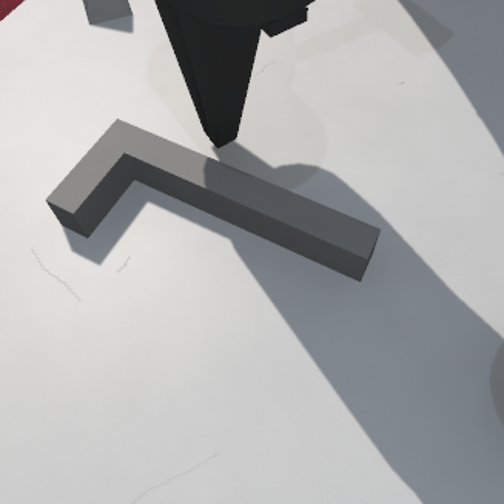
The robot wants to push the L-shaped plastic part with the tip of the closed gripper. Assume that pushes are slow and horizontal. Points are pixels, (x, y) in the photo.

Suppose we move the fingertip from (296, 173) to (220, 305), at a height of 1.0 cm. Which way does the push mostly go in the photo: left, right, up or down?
down

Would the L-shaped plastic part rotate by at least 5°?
Yes
